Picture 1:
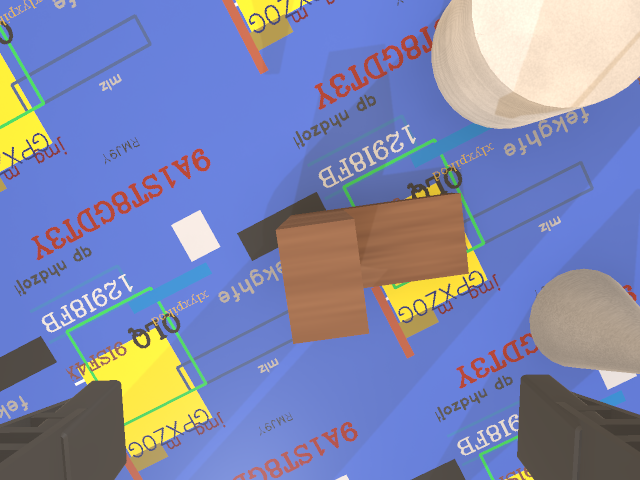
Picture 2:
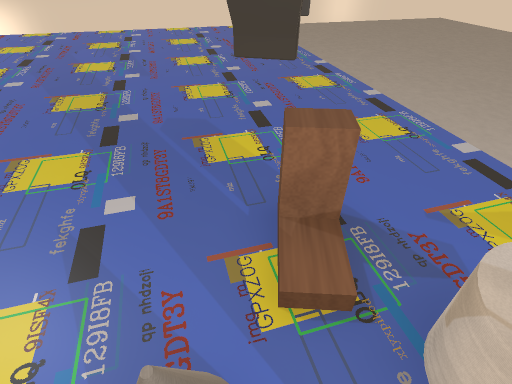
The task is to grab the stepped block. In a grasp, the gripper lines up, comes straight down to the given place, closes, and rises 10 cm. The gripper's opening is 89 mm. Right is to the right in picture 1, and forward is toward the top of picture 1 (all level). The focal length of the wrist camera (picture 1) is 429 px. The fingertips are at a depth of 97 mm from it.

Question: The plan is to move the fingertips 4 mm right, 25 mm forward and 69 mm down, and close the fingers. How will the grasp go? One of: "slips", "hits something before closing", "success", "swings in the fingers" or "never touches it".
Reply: success

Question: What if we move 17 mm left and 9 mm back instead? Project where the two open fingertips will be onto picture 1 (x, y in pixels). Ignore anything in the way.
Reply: (51, 459) and (439, 454)

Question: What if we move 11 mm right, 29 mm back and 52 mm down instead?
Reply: (226, 419) and (476, 415)

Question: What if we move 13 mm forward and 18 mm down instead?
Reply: (152, 337) and (489, 333)

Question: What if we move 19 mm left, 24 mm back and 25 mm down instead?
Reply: (103, 454) and (408, 450)

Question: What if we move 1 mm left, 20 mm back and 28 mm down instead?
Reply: (166, 435) and (466, 431)

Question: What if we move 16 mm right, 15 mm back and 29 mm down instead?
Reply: (226, 417) and (524, 413)

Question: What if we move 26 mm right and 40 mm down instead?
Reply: (261, 353) and (539, 350)

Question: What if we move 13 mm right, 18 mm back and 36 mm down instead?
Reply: (220, 415) and (503, 411)
